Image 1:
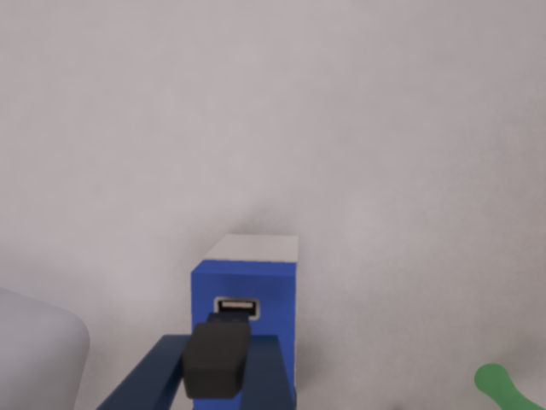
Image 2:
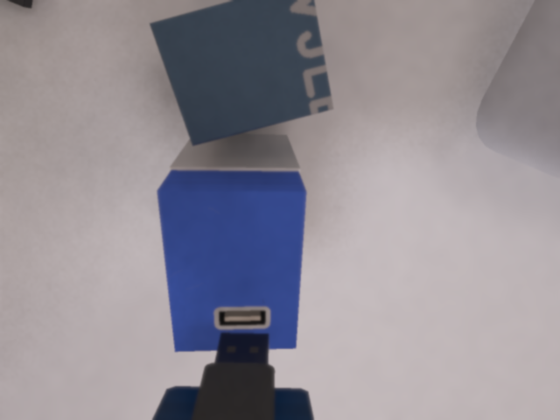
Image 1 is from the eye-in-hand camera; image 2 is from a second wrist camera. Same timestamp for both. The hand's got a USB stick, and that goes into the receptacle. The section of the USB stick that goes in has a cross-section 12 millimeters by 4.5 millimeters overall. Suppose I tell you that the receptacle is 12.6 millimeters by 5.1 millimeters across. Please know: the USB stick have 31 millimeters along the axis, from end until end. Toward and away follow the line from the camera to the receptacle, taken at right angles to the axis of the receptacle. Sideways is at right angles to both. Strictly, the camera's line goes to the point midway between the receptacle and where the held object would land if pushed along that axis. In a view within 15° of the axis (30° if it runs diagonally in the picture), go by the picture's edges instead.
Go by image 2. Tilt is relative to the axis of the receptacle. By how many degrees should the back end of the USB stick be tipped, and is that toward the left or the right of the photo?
4.0°, toward the right.
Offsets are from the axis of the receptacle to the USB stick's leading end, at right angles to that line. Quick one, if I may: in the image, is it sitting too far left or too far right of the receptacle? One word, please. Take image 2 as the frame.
right
